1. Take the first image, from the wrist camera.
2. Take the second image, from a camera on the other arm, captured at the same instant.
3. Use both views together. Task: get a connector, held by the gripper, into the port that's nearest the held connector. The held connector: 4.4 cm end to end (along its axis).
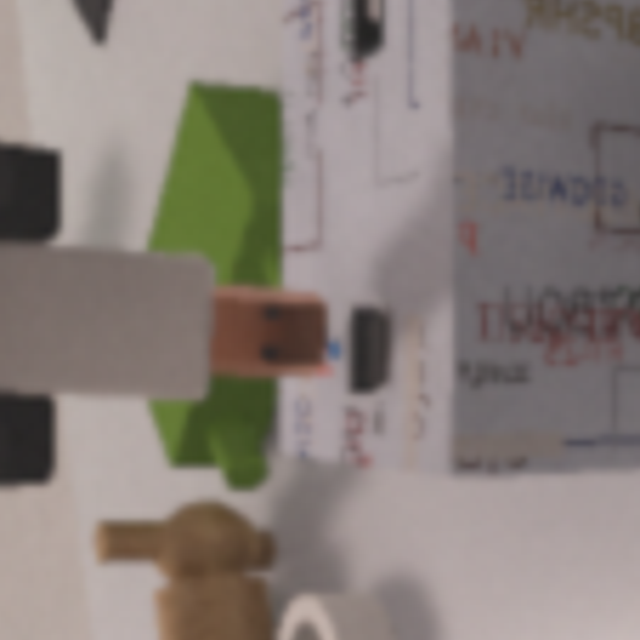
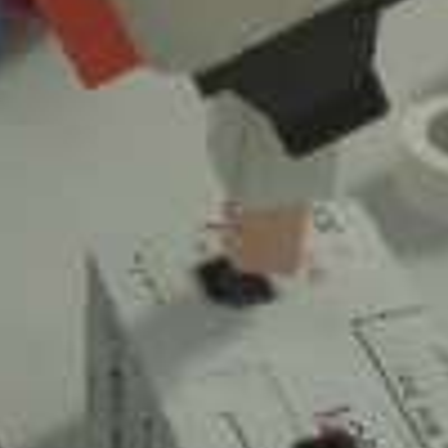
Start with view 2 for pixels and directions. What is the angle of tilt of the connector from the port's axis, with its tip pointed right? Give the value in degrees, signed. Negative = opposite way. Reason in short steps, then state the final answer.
Tip at (257, 252)
10 mm back along its center line: (266, 186)
If it were straight, that would be at (263, 185)
The difference has a component of 3.5 px right
At about 8.87 px/mm, that's 3.5 / 8.87 = 0.4 mm
Its tail end leans asin(0.4 / 10) = 2° that way, so its tip points left
Answer: -2
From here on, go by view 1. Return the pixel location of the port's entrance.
(368, 350)
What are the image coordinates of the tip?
(312, 335)
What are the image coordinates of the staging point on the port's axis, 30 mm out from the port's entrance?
(54, 343)
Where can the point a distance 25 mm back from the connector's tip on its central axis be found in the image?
(49, 319)
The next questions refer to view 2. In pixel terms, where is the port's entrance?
(233, 280)
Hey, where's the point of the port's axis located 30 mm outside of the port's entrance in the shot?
(248, 71)
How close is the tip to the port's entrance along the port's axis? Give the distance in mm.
4.7 mm
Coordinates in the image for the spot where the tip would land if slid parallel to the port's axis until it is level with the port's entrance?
(255, 283)
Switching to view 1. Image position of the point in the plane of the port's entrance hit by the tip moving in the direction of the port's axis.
(357, 336)
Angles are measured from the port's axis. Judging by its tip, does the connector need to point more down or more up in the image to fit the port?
up
